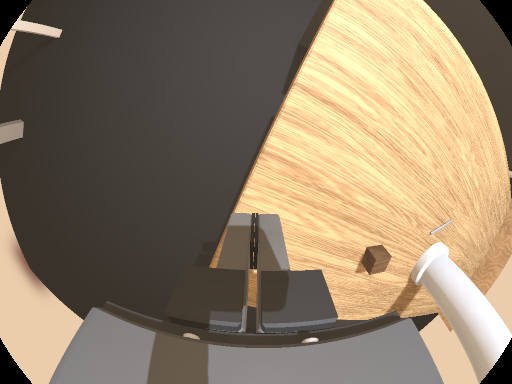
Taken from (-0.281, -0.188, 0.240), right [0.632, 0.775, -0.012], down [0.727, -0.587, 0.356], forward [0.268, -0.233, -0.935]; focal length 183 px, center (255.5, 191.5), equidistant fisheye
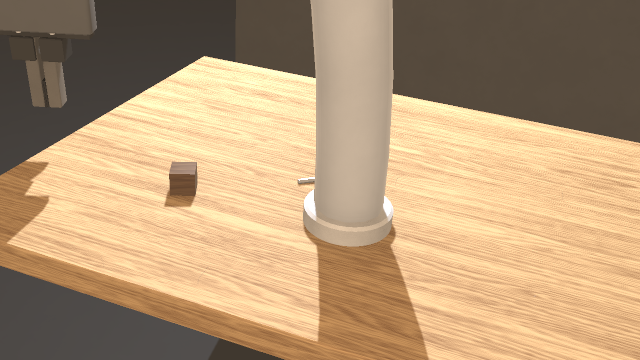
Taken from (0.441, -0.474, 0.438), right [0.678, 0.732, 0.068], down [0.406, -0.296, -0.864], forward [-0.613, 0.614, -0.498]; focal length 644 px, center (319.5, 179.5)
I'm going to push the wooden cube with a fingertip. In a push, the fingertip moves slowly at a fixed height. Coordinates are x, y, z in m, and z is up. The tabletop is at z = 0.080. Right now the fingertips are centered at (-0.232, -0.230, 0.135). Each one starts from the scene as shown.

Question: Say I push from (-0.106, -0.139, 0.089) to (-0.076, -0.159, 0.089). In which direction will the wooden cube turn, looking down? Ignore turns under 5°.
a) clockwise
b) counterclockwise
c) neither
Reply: c

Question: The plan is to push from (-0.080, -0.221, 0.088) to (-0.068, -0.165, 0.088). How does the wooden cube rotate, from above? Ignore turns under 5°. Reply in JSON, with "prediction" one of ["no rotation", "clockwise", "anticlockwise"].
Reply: {"prediction": "anticlockwise"}

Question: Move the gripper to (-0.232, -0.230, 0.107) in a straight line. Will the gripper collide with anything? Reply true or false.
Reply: false
